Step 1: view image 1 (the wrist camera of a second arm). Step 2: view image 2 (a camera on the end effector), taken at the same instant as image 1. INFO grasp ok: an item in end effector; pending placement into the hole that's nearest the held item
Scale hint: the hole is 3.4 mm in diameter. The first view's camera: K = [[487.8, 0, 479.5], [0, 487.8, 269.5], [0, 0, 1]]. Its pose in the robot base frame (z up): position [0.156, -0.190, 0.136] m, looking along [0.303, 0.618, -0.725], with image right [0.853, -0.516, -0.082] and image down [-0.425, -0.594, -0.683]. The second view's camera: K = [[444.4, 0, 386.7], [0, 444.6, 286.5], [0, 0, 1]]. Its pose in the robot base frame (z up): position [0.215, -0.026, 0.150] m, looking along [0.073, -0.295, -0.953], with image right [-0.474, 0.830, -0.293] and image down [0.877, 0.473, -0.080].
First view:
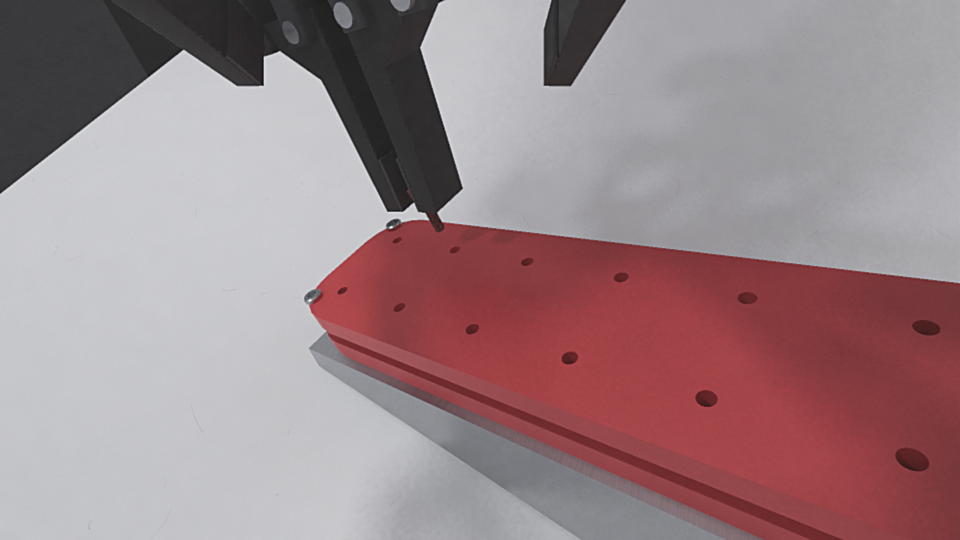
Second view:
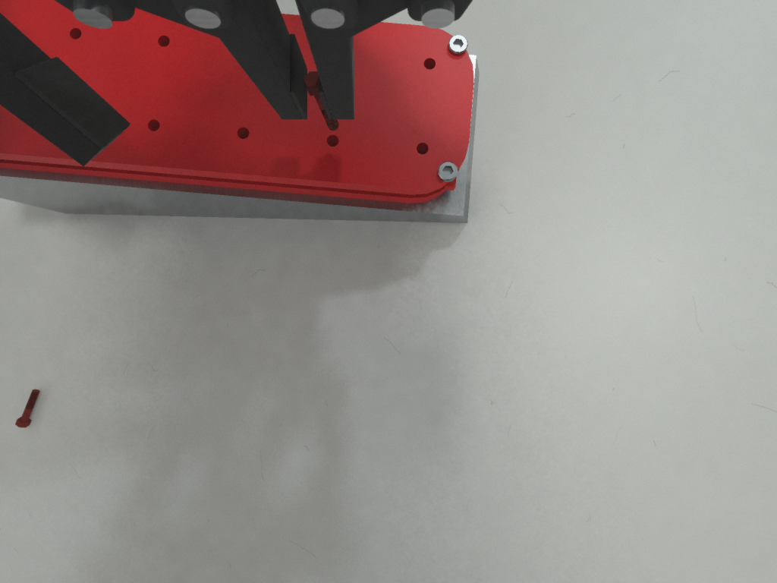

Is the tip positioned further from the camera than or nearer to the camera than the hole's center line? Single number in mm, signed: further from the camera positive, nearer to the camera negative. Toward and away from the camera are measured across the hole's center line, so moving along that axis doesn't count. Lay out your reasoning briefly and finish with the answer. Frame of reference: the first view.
The first view: tip at [439, 228], hole at [454, 249]
The second view: tip at [333, 126], hole at [332, 140]
Let g be the gap along the axis, d the offset away from the first view's camera, and s the offset to the right in the first view
s ≈ -1.4 mm
In the first view it looks 7.2 mm out along the axis: 0.86 g + 0.52 d = 7.2
In the second view it looks 3.4 mm out along the axis: 0.38 g - 0.8 d - 0.46 s = 3.4
Solving: g = 8.1 mm, d = 0.4 mm
Answer: 0.4

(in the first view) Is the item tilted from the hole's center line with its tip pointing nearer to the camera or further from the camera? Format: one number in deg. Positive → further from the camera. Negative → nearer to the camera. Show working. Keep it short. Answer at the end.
If it were straight, the item would be seen about 62° from end-on
It's seen about 46° from end-on
Its tail end leans 62 - 46 = 16° nearer to the camera, so its tip points further from the camera
Answer: 16

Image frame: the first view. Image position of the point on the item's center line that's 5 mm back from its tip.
[433, 216]

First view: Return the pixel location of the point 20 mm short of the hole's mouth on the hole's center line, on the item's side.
[428, 191]

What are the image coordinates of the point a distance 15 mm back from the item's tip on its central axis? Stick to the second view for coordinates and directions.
[316, 86]

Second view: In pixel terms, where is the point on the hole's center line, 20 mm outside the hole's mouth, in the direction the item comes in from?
[322, 108]

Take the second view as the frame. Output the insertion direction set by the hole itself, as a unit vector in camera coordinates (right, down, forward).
[0.00, 0.06, 1.00]

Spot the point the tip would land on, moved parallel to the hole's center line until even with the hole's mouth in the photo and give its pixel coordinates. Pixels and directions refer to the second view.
[337, 138]

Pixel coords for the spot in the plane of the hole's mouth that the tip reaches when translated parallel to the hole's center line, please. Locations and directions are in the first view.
[450, 251]

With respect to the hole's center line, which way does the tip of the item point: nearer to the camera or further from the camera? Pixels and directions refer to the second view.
Nearer

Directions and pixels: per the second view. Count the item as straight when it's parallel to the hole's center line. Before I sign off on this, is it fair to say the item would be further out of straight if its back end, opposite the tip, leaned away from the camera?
Yes
